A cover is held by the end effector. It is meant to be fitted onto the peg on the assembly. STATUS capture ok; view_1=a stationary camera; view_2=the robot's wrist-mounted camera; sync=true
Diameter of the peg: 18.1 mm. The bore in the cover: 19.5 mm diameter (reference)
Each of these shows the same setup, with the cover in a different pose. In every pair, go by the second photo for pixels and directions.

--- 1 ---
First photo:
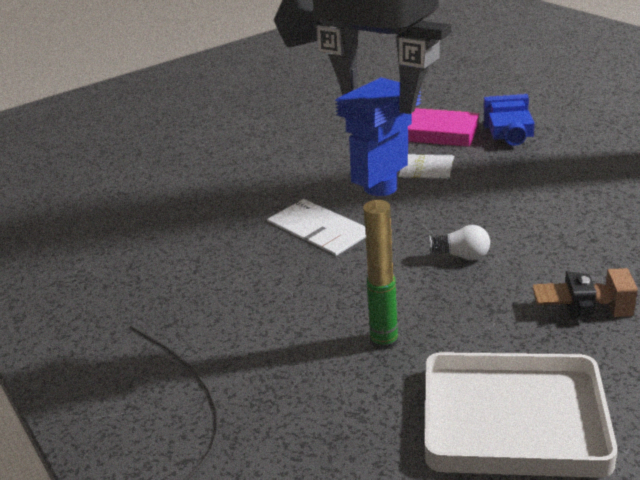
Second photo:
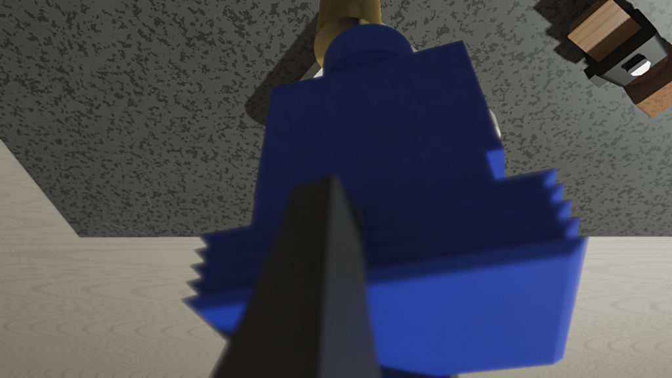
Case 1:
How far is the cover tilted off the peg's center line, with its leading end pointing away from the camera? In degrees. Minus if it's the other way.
0
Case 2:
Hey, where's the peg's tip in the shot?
(348, 49)
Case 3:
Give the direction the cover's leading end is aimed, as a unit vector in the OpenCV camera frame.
[0.00, -0.74, 0.68]
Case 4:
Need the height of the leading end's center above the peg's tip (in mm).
11.4 mm

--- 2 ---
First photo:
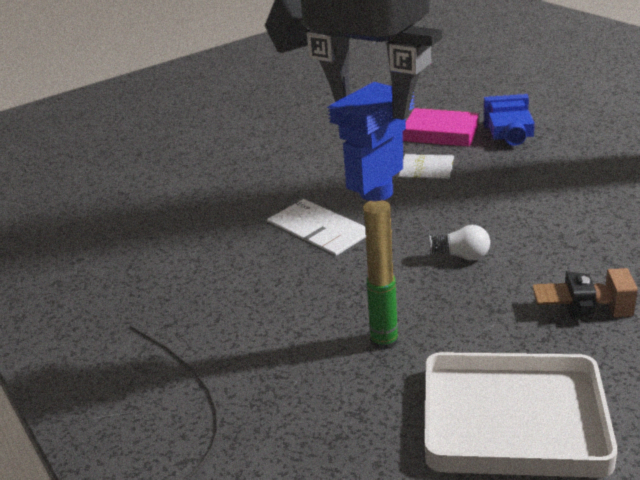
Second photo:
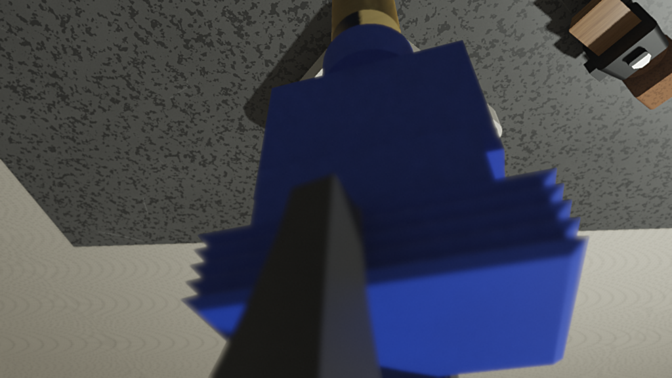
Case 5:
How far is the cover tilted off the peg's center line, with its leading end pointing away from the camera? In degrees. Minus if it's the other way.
0
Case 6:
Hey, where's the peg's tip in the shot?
(366, 43)
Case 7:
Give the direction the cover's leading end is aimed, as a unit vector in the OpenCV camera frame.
[0.00, -0.74, 0.68]
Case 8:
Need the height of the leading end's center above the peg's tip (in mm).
10.6 mm

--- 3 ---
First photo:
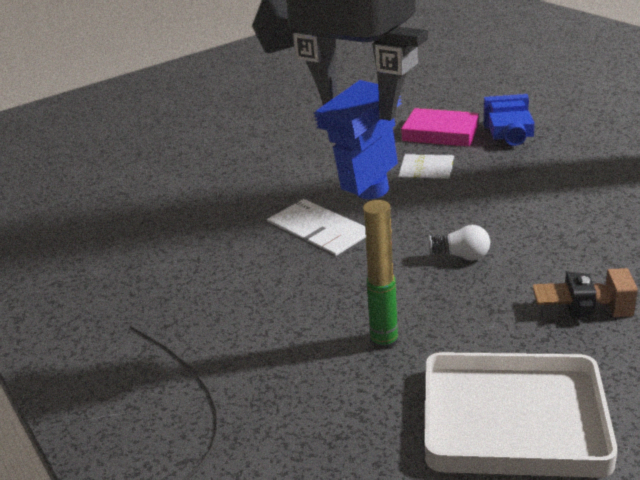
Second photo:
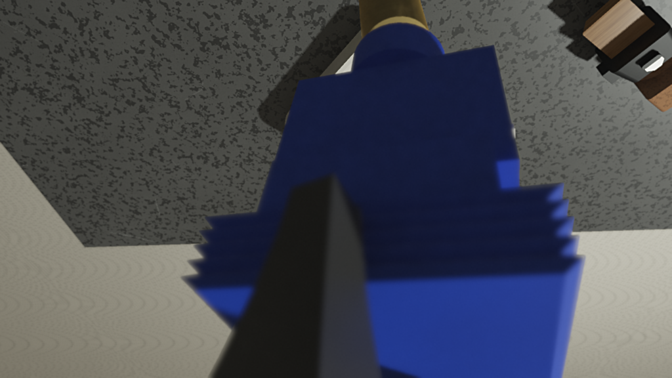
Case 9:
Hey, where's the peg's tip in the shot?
(397, 49)
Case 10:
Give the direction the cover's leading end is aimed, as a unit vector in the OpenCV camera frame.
[0.12, -0.74, 0.67]
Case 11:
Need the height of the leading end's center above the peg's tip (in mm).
12.2 mm

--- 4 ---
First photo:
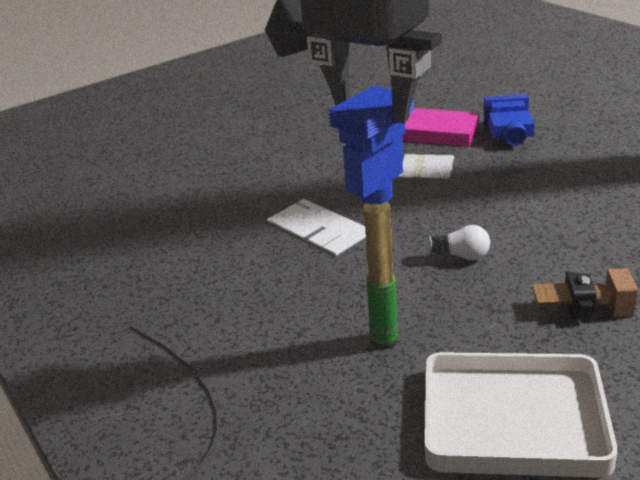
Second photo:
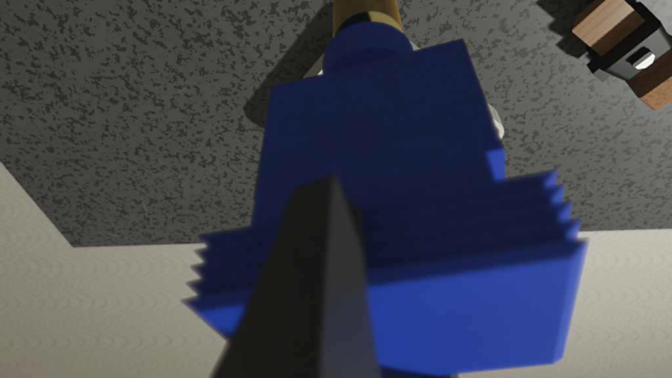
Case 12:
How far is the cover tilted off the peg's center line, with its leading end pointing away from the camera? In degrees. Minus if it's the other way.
0
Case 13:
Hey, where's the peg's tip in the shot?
(368, 45)
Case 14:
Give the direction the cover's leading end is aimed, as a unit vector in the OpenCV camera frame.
[0.00, -0.74, 0.67]
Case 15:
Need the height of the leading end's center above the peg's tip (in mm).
8.3 mm

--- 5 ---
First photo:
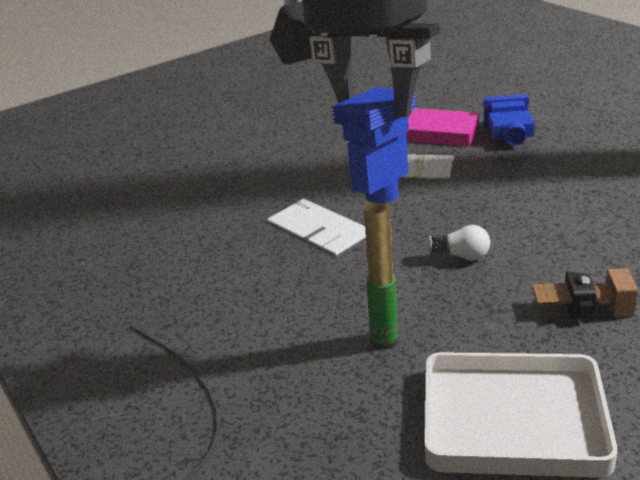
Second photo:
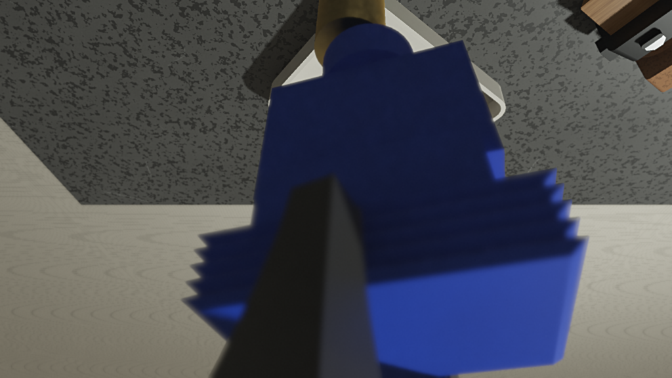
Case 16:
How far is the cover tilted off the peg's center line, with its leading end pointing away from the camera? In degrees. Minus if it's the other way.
7
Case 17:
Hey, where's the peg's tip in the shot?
(350, 49)
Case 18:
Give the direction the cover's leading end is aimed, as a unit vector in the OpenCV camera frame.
[0.00, -0.74, 0.68]
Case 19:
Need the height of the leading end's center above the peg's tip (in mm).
6.1 mm
